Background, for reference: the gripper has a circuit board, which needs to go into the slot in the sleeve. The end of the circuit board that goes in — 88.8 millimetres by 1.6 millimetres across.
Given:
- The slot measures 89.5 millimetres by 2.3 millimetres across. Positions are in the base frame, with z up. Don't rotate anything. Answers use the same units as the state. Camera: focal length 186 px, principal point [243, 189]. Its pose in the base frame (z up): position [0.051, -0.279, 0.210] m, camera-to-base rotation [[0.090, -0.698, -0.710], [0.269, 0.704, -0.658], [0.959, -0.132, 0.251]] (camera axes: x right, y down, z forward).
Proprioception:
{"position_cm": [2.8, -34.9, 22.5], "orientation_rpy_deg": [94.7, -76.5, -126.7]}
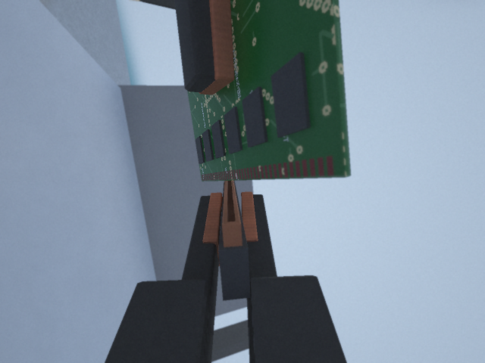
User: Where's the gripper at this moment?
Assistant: [2.8, -34.9, 22.5]
